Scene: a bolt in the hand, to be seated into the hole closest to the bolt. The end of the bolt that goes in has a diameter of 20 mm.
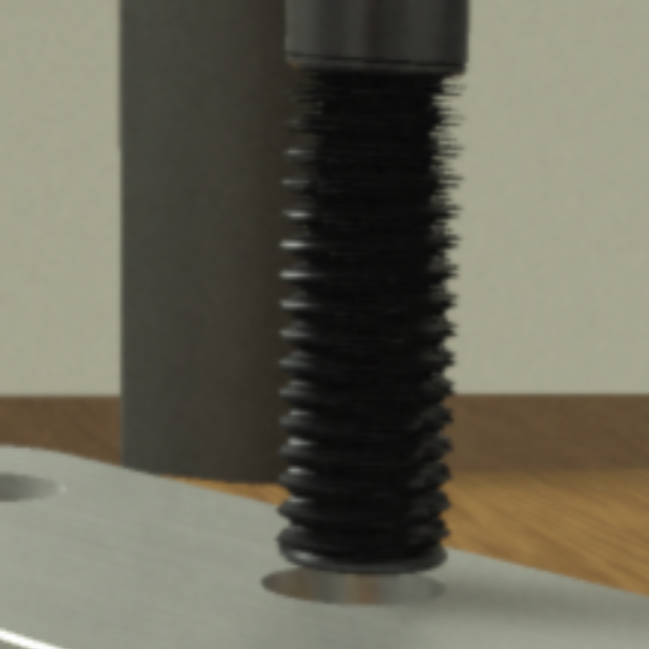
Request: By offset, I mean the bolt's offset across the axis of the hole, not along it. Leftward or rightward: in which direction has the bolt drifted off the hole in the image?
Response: Rightward
